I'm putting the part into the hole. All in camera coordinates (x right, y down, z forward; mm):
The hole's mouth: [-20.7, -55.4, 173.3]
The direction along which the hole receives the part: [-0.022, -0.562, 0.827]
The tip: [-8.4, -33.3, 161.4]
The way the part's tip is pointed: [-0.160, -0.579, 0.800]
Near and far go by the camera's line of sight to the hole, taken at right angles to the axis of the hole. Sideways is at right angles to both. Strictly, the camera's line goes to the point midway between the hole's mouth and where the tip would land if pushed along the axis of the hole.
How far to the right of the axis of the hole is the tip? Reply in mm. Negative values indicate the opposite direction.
14
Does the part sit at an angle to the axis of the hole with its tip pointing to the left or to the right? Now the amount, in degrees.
left, 8°
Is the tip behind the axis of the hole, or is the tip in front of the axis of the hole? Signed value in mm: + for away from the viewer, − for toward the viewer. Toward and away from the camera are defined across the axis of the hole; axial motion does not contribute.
9
